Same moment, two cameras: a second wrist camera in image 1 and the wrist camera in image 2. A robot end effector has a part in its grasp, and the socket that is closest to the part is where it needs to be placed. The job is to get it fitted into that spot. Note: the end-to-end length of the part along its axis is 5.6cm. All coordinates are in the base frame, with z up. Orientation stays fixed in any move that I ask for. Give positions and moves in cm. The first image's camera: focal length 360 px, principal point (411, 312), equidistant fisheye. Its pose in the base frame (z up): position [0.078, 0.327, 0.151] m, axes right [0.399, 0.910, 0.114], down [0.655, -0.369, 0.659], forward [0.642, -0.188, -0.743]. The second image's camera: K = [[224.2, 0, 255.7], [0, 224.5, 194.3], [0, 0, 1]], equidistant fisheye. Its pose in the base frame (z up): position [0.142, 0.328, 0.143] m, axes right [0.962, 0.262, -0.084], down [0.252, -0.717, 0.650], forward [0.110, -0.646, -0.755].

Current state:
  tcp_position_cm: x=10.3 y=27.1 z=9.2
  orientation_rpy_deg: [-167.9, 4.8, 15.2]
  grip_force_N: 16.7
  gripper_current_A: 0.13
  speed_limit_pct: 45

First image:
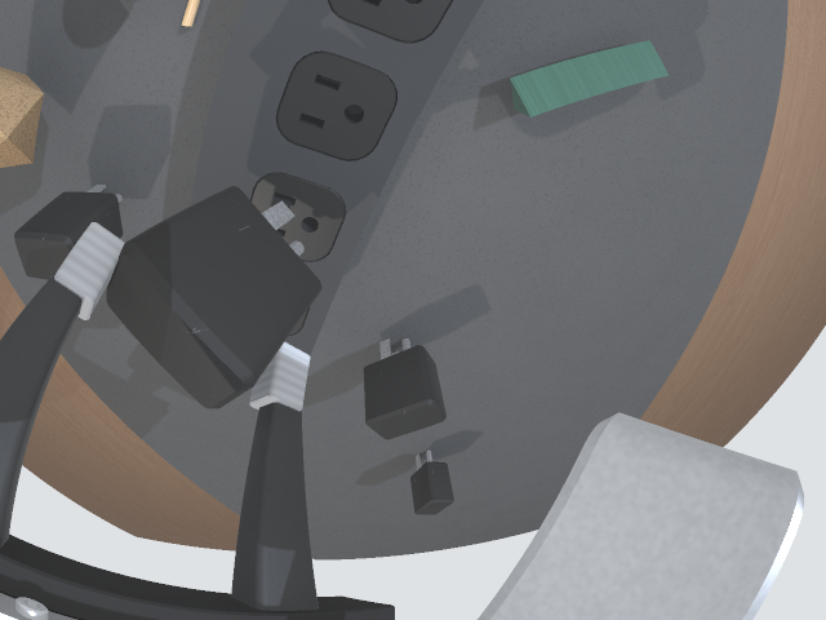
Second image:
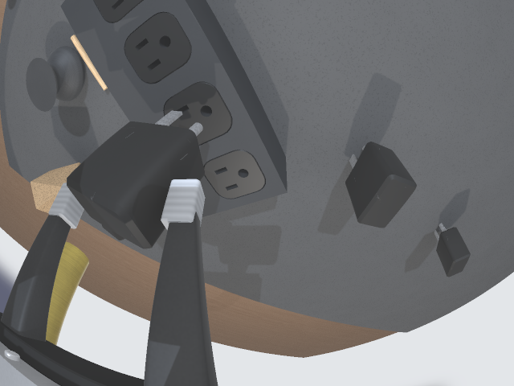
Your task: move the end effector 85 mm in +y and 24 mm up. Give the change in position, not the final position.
x=0.0 y=8.5 z=2.4
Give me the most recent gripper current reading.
0.13 A
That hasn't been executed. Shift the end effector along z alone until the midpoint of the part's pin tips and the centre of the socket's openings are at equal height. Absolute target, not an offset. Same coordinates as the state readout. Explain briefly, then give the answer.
Now at x=10.3 y=27.1 z=9.2
Move by x=0.0 y=0.0 z=-1.0
x: 10.3 + 0.0 = 10.3
y: 27.1 + 0.0 = 27.1
z: 9.2 - 1.0 = 8.2
=> x=10.3 y=27.1 z=8.2
